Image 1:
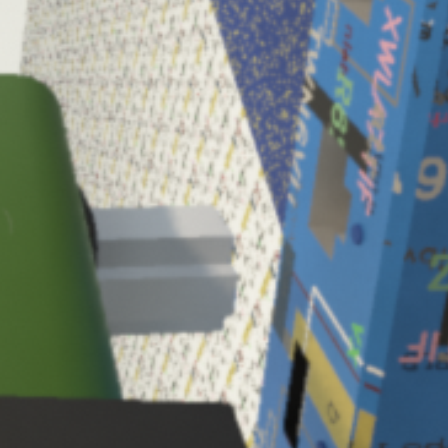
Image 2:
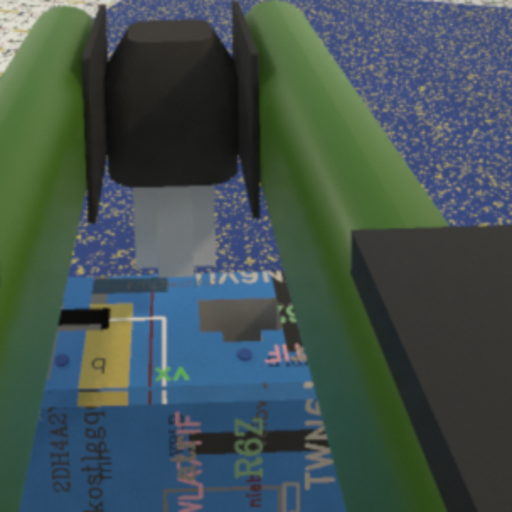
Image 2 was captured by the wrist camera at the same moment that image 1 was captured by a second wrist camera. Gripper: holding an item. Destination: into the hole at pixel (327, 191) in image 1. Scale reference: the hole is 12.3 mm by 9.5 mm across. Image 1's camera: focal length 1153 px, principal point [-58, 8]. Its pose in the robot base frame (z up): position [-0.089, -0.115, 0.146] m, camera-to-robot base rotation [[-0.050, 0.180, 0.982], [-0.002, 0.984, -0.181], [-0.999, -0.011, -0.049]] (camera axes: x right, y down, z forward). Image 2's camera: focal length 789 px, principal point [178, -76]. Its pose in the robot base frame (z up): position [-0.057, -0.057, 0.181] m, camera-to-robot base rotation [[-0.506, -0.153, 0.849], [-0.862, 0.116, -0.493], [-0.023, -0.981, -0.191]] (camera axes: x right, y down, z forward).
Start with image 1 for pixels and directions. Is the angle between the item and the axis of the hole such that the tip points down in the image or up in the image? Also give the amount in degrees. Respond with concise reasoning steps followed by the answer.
Tip at [219, 267]
10 mm back along its center line: [128, 270]
If it were straight, that would be at [126, 267]
The difference has a component of 2.8 px down in the image
At about 9.6 px/mm, that's 2.8 / 9.6 = 0.3 mm
Its tail end leans asin(0.3 / 10) = 2° that way, so its tip points up in the image
Final answer: Up, 2 deg
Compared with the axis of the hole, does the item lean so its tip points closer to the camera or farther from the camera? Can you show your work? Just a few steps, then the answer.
Tip at [219, 267]
10 mm back along its center line: [128, 270]
If it were straight, that would be at [126, 267]
The difference has a component of 1.0 px closer to the camera
At about 1.97 px/mm, that's 1.0 / 1.97 = 0.5 mm
Its tail end leans asin(0.5 / 10) = 3° that way, so its tip points farther from the camera
Final answer: Farther
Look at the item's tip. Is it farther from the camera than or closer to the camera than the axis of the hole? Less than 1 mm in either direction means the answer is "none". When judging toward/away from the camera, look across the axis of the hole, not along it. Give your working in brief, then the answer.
Image 1: tip at [219, 267], hole at [327, 191]
Image 2: tip at [175, 253], hole at [239, 314]
Let g be the gap along the axis, d the offset away from image 1's camera, and s the offset downward in image 1
s ≈ 7.9 mm
In image 1 it looks 11.3 mm out along the axis: 0.93 g + 0.36 d - 0.01 s = 11.3
In image 2 it looks -9.4 mm across the axis (right is positive): -0.57 d - 0.82 s = -9.4
Solving: g = 10.3 mm, d = 5.1 mm
Final answer: Farther
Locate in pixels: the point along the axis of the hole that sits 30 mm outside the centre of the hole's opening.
[40, 190]
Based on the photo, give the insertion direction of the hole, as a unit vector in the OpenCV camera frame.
[1.00, 0.01, 0.05]
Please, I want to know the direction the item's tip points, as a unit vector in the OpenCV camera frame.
[0.99, -0.01, 0.10]
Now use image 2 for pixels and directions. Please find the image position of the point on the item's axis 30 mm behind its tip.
[170, 68]
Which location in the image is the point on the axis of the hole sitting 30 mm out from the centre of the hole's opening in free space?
[237, 130]
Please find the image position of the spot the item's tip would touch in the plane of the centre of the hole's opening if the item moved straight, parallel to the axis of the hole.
[177, 314]
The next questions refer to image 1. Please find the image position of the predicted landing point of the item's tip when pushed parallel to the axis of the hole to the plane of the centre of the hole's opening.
[313, 267]
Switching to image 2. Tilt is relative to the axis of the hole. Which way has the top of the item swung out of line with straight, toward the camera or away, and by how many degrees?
Toward the camera, 3°
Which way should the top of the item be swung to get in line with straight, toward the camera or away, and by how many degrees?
Away from the camera, 3°
